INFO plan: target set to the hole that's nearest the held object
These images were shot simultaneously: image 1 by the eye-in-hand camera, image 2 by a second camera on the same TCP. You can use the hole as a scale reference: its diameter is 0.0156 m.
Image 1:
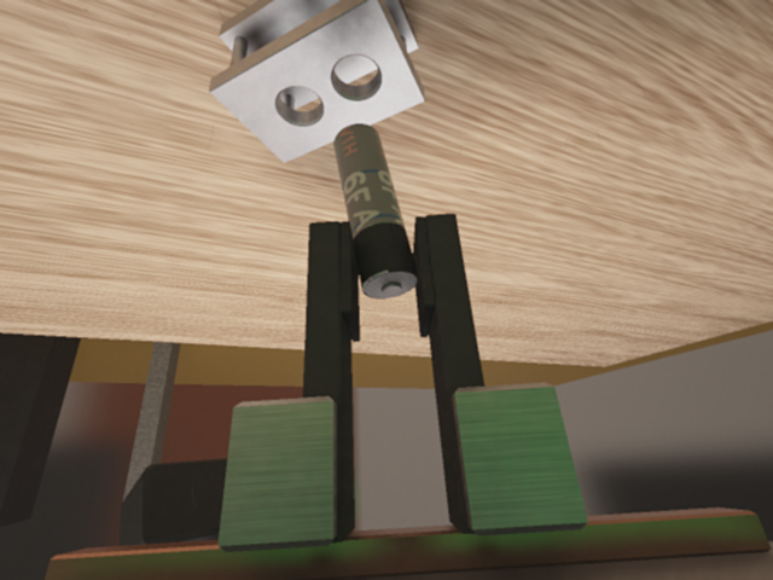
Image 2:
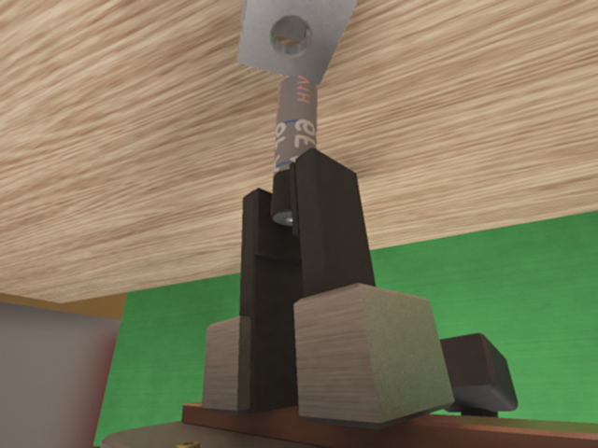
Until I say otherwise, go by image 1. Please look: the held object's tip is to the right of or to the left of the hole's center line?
left
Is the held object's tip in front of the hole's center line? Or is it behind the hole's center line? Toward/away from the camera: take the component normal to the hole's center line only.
in front
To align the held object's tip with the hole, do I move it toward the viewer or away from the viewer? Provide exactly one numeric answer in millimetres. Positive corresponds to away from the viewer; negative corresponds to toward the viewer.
1.6
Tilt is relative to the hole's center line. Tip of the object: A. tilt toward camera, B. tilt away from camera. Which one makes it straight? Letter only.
A
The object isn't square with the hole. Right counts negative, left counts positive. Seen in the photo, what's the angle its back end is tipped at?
-8.1°
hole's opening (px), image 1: (356,79)
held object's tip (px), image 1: (356,142)
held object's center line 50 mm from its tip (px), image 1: (391,286)
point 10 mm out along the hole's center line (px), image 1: (357,100)
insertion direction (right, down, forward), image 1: [-0.06, -0.91, 0.41]
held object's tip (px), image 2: (297,90)
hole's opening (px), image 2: (291,37)
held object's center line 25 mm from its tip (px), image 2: (295,149)
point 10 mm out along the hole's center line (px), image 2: (291,53)
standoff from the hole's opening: 30.1 mm
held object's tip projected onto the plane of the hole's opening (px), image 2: (295,39)
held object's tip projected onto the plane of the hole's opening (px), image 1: (354,74)
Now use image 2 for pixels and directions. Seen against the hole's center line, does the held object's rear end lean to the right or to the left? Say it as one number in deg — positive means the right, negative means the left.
-3.8
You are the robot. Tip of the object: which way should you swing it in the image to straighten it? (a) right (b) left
b
